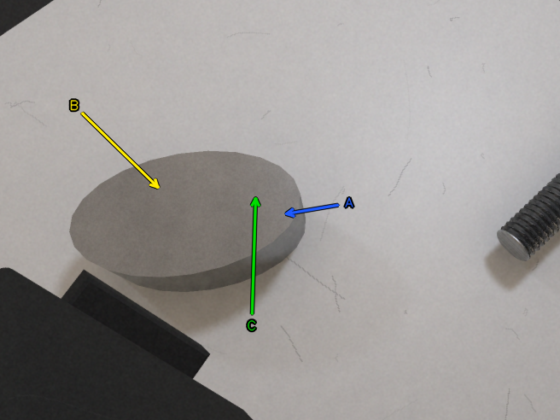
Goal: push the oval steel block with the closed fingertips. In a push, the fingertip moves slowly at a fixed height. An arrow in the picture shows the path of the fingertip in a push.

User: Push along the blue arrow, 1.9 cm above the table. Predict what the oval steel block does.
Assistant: It slides along with almost no turn.
